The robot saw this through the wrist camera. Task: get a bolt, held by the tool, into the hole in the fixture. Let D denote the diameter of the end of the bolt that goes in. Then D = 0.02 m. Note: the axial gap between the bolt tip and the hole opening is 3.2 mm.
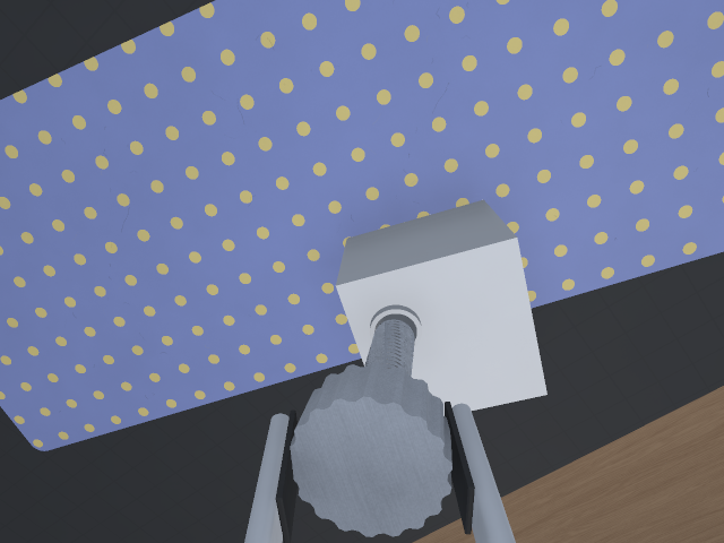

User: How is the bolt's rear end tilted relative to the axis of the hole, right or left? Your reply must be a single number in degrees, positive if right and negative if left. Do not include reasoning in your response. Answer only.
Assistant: -6
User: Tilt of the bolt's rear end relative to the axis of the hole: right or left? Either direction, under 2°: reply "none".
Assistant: left
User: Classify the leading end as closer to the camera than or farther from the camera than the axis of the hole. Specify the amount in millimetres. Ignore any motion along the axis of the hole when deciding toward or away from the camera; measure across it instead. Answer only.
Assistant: farther, 0.8 mm
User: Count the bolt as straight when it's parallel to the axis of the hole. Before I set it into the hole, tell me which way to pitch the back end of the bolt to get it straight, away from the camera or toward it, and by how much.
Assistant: Away from the camera by 6°
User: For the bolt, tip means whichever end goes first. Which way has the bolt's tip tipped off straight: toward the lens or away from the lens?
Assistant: Away from the lens, by 6°.
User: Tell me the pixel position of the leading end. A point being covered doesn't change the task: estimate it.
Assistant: (394, 337)
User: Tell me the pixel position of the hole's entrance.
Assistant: (395, 332)
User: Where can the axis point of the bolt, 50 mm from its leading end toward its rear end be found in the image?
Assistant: (383, 393)
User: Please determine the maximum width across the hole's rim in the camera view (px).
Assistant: 42 px
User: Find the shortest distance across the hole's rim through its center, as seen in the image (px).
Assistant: 37 px
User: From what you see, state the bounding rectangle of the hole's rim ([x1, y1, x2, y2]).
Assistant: [374, 313, 416, 350]
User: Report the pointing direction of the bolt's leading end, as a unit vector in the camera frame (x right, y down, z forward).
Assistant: [0.15, -0.28, 0.95]
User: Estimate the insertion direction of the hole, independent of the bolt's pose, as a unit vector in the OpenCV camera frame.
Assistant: [0.04, -0.38, 0.93]
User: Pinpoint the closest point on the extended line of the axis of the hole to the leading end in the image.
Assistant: (396, 335)
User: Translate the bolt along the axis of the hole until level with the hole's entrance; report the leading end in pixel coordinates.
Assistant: (394, 334)
